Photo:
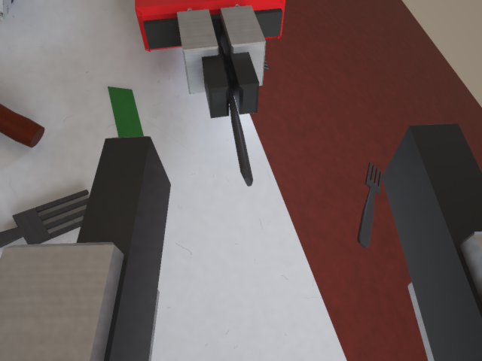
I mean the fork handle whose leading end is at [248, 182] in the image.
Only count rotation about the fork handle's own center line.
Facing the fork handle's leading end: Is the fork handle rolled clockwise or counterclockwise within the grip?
Counterclockwise
